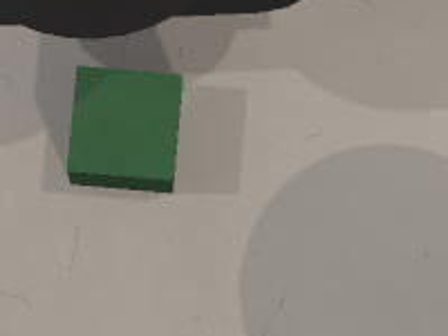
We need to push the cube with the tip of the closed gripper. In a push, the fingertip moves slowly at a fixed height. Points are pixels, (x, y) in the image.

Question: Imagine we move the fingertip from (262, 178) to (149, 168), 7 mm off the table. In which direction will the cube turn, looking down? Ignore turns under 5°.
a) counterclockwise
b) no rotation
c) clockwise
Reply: c
